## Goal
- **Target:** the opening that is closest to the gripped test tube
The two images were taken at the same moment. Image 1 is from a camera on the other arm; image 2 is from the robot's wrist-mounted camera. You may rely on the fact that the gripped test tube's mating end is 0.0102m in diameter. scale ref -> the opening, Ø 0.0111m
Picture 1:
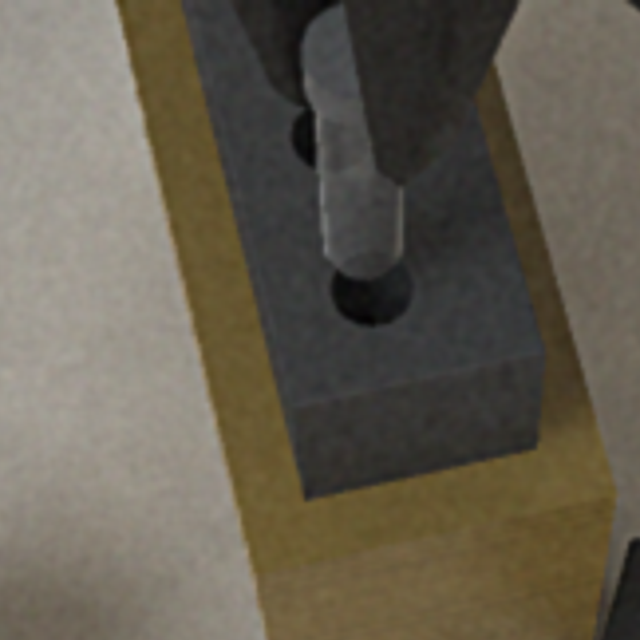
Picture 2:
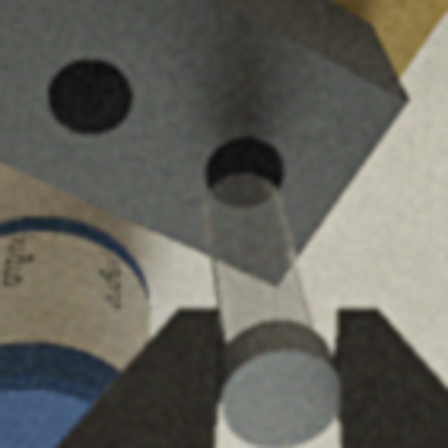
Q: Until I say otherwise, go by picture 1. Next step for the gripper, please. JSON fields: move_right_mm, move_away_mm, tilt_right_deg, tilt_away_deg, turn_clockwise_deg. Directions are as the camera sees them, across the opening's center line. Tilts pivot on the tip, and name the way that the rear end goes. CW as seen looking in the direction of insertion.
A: {"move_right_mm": 0.8, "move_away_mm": -1.0, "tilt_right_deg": -1, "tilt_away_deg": 0, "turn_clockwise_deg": 0}
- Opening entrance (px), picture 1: (372, 289)
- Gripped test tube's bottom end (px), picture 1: (363, 246)
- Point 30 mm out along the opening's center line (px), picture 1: (363, 156)
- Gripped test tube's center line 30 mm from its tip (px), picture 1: (358, 103)
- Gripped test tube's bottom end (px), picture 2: (241, 205)
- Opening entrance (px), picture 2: (244, 173)
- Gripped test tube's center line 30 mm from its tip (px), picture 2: (270, 343)
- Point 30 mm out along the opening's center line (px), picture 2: (269, 300)
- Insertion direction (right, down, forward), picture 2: [-0.12, -0.44, 0.89]
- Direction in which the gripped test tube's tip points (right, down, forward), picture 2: [-0.13, -0.43, 0.90]
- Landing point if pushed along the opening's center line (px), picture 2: (235, 173)
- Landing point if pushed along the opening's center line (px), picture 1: (365, 282)
